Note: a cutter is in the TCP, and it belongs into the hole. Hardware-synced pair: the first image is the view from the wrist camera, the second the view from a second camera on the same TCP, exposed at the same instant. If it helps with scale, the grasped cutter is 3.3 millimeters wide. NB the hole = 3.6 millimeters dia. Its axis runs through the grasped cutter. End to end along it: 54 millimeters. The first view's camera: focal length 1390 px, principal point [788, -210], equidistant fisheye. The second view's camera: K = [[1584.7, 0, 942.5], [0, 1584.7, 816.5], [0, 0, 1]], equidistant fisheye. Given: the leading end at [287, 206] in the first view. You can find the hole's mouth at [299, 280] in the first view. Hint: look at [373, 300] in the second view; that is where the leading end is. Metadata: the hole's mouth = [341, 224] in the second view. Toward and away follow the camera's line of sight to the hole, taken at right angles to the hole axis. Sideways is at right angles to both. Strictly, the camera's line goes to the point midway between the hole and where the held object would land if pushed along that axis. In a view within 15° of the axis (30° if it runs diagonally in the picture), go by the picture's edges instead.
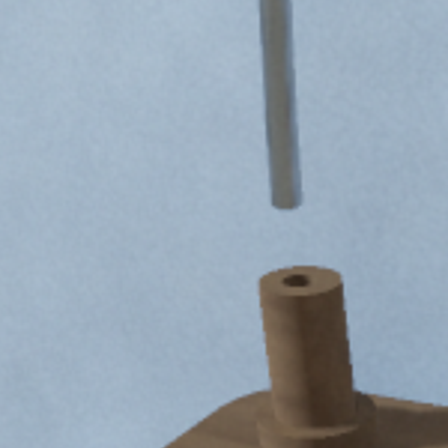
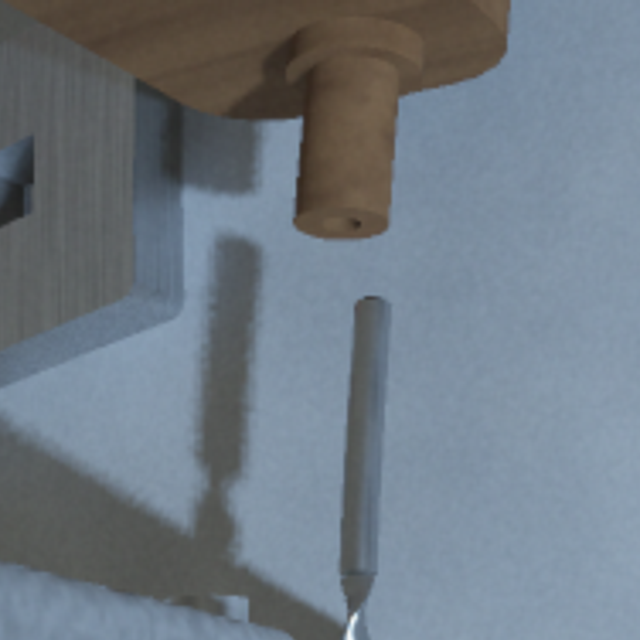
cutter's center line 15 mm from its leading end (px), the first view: [278, 62]
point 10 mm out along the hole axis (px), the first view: [290, 185]
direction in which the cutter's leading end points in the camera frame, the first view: [-0.01, 1.00, 0.03]
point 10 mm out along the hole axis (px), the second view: [334, 331]
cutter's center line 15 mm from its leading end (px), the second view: [362, 467]
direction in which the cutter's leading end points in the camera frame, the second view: [0.01, -1.00, -0.02]
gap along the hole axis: 6.8 mm
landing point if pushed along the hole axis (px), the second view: [378, 228]
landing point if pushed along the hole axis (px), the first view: [293, 269]
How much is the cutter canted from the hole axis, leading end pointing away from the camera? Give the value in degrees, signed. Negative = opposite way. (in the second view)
-1
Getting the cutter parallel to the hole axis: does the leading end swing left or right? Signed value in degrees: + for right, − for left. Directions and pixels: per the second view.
-1
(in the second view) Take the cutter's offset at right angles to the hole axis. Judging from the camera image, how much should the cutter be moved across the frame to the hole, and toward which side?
3.4 mm toward the left
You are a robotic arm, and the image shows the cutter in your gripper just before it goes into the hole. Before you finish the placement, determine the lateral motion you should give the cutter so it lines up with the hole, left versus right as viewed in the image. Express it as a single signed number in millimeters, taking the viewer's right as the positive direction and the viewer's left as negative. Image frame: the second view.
-3.4 mm
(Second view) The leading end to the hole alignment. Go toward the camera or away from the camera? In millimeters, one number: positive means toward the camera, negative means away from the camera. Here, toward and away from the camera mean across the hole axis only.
0.9
